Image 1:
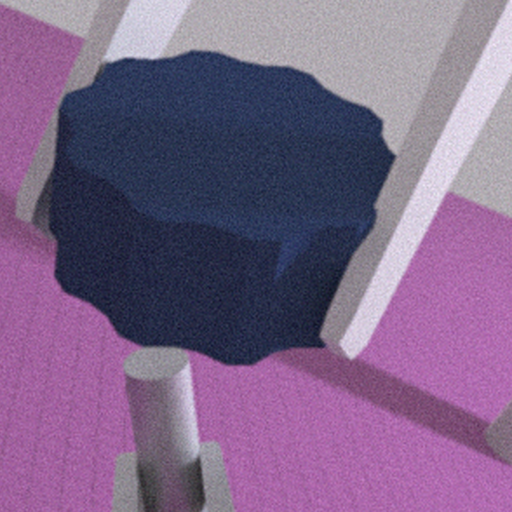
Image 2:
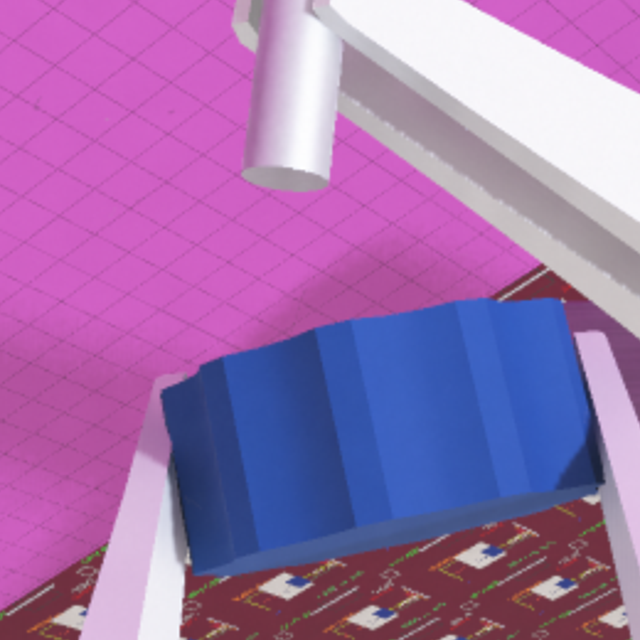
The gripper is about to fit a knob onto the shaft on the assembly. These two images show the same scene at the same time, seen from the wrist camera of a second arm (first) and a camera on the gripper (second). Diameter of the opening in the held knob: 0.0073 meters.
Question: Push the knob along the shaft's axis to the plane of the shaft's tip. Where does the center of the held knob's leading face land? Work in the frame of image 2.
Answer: [382, 184]
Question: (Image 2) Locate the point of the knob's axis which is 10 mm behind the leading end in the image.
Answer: [393, 483]
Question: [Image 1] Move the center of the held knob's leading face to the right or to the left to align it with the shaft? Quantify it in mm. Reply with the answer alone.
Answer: Left, 6.8 mm
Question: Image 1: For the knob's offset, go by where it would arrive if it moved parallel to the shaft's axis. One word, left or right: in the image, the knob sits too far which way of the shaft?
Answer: right
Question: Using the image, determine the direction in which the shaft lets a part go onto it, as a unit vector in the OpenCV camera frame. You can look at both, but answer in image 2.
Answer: [0.10, -0.96, 0.27]
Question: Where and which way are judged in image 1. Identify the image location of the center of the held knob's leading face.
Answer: [210, 255]
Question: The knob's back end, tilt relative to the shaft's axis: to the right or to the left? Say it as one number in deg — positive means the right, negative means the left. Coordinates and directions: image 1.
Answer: +13
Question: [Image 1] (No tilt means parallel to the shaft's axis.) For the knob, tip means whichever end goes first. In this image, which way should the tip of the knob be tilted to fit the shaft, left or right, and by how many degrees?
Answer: Right, 13 degrees
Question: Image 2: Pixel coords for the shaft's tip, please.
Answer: [284, 179]
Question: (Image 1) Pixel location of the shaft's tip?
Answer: [155, 362]
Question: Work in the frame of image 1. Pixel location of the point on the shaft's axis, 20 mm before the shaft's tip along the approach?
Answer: [132, 188]
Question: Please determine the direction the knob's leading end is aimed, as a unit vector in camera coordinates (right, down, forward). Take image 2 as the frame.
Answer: [-0.21, -0.94, 0.26]
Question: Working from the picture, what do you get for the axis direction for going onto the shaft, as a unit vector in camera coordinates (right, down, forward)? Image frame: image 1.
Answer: [0.10, 0.87, 0.49]
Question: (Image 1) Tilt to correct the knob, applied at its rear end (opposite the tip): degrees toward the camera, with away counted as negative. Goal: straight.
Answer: -12°
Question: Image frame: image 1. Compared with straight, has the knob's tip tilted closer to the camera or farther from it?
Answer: Farther from the camera.
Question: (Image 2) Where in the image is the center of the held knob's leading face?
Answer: [365, 355]
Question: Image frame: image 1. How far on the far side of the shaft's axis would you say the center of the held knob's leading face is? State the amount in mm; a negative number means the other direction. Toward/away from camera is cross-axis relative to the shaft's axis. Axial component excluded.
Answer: -4.0
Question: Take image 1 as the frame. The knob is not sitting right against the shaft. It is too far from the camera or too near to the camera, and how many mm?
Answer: Too near to the camera, by 4.0 mm.
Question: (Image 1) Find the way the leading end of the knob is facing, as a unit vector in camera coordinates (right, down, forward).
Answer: [-0.14, 0.76, 0.64]
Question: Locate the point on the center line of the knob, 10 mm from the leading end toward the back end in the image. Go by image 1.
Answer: [226, 169]
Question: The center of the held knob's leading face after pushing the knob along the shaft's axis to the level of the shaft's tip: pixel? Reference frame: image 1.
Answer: [222, 374]
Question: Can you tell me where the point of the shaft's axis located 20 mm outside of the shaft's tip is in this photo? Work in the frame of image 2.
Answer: [256, 428]
